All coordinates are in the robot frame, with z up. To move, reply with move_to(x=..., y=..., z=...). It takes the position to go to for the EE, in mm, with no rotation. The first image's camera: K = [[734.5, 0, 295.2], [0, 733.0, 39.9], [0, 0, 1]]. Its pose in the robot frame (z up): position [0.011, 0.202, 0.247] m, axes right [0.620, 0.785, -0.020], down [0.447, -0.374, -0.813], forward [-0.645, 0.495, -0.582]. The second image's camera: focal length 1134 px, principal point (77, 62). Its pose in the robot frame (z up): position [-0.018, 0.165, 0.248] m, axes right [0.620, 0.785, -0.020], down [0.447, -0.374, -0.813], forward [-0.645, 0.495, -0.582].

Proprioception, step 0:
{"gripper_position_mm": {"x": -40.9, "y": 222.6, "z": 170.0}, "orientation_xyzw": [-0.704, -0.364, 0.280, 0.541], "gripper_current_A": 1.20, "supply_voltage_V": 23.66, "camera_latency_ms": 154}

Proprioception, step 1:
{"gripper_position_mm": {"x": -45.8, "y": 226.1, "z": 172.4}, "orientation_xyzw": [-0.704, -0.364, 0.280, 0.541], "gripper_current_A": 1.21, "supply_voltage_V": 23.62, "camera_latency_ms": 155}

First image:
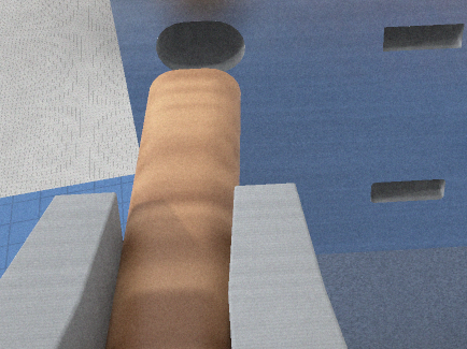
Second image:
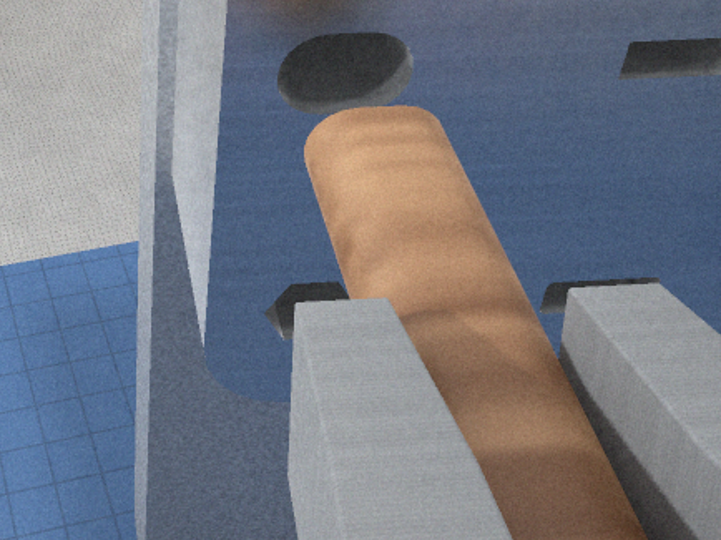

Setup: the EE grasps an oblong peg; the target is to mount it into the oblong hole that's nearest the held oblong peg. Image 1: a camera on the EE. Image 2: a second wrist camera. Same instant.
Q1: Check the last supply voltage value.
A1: 23.62 V
